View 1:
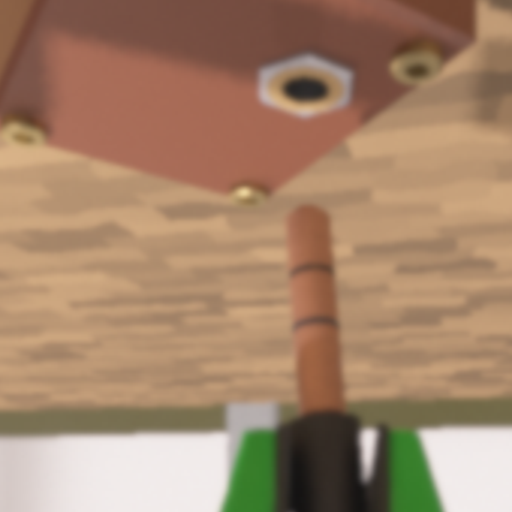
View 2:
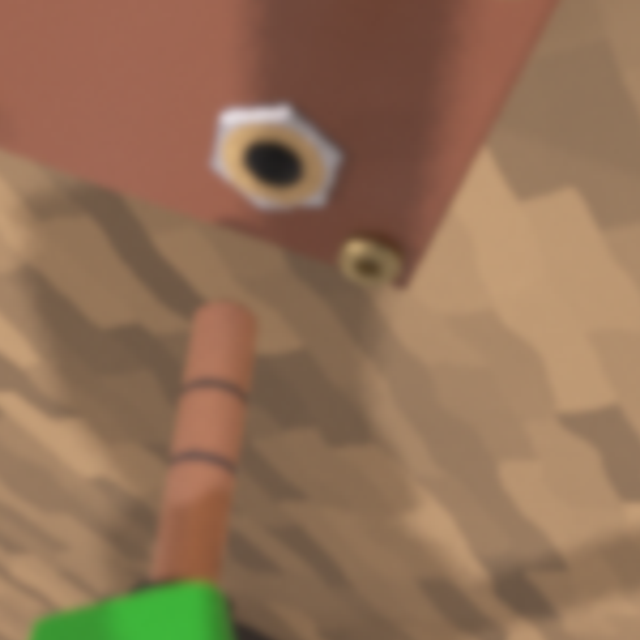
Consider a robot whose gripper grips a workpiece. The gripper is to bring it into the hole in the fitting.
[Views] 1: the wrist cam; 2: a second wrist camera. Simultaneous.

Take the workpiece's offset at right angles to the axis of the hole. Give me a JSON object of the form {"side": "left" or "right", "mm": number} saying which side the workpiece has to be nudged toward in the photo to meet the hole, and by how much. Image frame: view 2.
{"side": "left", "mm": 1}
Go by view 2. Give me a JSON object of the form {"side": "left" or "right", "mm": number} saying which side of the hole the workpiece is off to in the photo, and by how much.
{"side": "right", "mm": 1}
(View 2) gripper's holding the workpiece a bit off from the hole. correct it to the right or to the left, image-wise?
to the left
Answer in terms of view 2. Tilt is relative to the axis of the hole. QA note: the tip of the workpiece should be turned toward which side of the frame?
Right
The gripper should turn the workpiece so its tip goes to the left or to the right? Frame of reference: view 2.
So the tip goes to the right.
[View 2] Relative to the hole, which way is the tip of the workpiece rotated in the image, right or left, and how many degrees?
Left, 9 degrees
